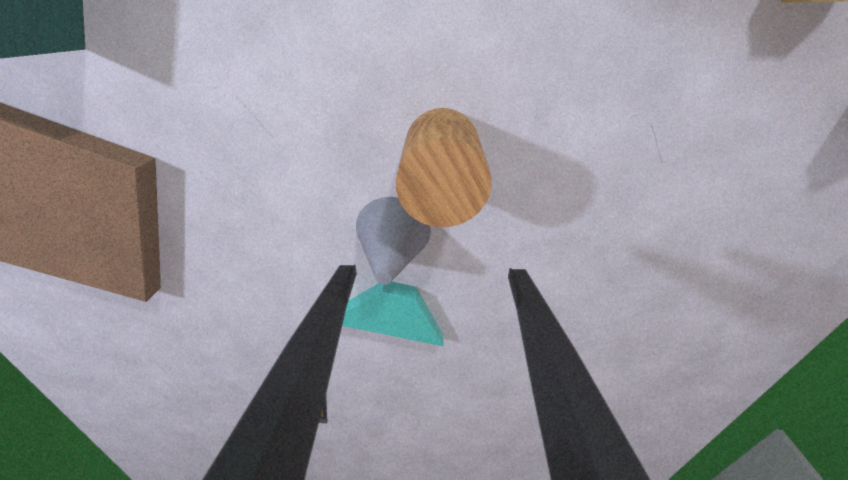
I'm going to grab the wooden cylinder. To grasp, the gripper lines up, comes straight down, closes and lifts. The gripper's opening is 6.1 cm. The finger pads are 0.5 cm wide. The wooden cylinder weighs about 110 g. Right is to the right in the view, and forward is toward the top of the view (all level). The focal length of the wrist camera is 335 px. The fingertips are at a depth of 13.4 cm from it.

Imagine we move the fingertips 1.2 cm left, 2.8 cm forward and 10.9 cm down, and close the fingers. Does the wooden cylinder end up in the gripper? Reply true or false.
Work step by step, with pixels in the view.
Open fingertips: (366, 123) and (464, 125)
Their height above the table: 4.5 cm
Way in: a finger hits the wooden cylinder at (467, 144).
Answer: false

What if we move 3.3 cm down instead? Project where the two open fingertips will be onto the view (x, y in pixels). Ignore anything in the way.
(370, 225) and (496, 228)

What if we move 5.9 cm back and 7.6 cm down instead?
(388, 266) and (476, 268)

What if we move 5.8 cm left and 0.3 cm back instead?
(218, 272) and (365, 275)

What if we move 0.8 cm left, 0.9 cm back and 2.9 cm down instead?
(354, 244) and (479, 247)
